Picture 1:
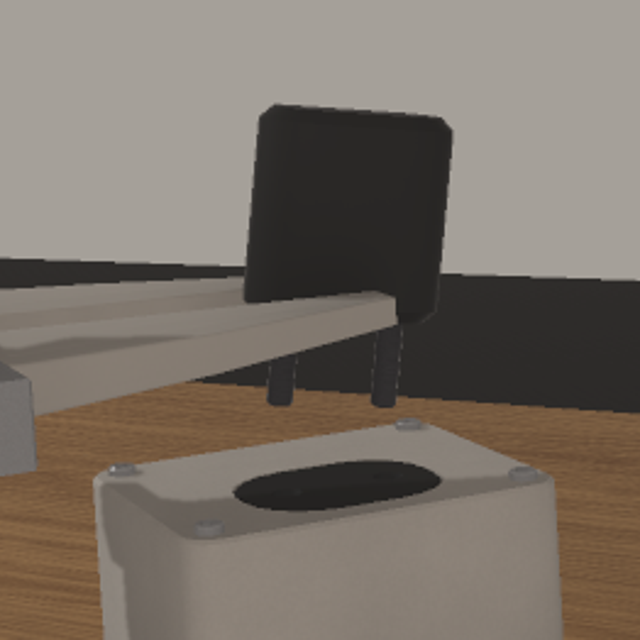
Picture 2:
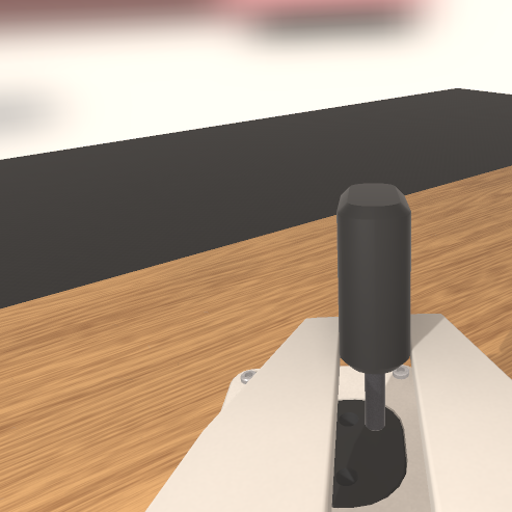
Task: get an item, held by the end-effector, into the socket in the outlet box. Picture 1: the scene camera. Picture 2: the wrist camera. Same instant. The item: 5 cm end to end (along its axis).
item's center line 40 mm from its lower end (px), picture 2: (373, 236)
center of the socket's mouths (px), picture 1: (337, 484)
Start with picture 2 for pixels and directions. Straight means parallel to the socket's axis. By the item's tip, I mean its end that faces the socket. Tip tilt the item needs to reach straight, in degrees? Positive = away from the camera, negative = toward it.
+9°
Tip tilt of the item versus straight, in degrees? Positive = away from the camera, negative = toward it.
-9°
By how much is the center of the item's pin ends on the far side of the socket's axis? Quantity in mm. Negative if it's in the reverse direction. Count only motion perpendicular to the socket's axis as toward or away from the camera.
-3.5
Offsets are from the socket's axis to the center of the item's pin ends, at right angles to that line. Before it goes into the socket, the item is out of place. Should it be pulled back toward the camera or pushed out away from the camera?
Pushed out
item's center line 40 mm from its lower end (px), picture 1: (353, 168)
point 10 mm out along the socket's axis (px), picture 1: (334, 426)
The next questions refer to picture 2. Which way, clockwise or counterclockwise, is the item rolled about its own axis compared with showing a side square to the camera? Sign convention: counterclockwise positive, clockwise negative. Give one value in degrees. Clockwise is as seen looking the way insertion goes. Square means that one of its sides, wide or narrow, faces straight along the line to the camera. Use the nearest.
+1
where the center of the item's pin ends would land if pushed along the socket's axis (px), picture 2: (376, 455)
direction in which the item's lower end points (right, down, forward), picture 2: [0.01, 0.98, 0.18]
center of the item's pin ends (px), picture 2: (374, 402)
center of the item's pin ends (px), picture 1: (331, 405)
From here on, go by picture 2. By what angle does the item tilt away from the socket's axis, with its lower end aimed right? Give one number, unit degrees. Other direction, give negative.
-2
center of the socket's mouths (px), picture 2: (347, 446)
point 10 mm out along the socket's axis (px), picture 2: (345, 413)
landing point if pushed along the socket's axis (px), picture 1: (337, 496)
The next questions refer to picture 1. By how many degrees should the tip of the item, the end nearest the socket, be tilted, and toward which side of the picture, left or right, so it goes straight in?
9° to the right
